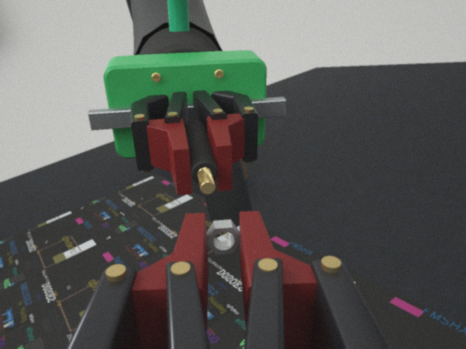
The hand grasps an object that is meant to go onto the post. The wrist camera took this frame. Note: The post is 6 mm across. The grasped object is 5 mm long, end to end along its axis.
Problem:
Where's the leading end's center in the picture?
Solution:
[222, 232]

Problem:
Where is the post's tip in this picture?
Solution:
[208, 188]

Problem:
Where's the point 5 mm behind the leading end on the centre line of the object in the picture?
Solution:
[224, 241]

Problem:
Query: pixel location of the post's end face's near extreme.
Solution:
[206, 181]

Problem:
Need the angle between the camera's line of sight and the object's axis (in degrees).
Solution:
33°

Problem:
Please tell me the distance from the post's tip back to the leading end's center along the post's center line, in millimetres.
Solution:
28.1 mm

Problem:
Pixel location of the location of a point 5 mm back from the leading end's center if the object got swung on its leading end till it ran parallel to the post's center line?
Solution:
[225, 242]

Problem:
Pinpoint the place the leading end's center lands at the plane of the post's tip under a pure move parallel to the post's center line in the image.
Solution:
[211, 187]

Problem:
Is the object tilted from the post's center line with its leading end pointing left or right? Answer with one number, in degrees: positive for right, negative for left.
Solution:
2

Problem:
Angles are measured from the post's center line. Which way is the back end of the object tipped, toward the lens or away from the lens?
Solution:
Toward the lens
